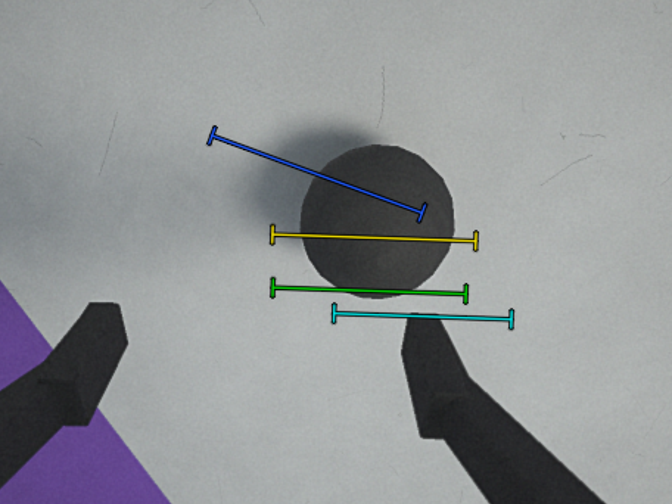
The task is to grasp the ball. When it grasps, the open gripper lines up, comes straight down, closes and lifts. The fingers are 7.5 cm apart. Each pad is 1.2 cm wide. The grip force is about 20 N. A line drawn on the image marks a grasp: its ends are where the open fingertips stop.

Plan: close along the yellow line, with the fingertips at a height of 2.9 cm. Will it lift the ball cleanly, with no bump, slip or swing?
Yes
